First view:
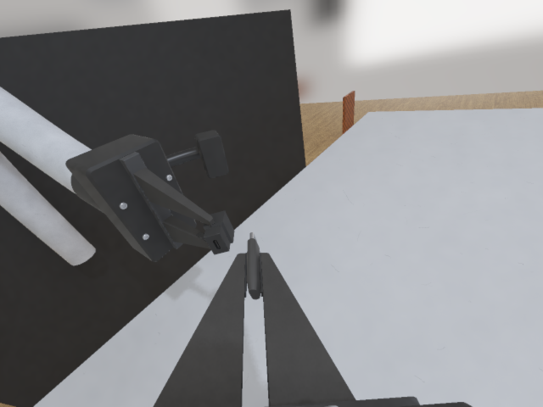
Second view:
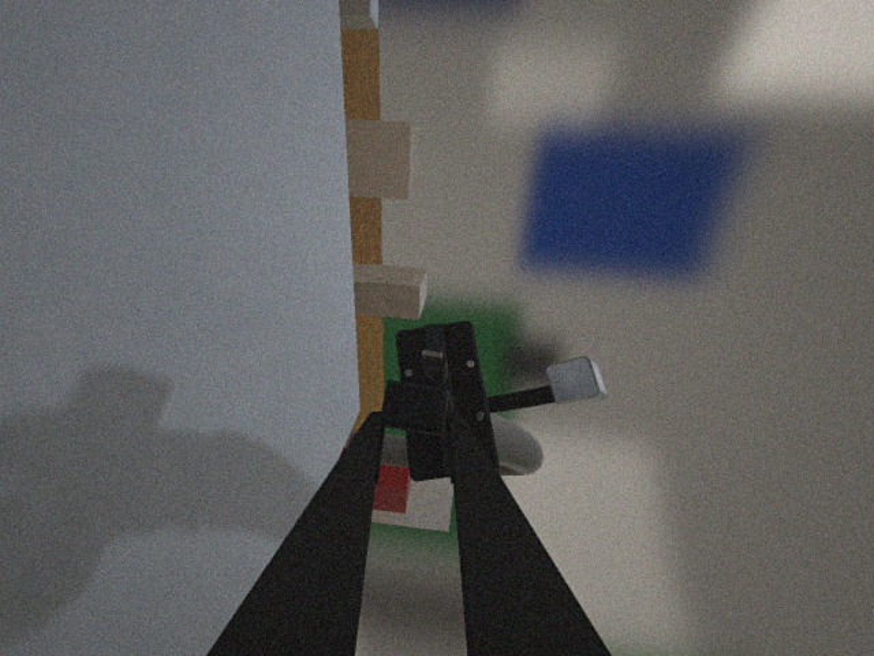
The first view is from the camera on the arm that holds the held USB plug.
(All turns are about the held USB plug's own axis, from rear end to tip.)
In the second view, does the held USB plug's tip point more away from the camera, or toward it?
Toward
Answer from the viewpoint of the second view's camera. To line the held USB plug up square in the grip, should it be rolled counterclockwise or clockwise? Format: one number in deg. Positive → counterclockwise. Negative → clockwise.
19
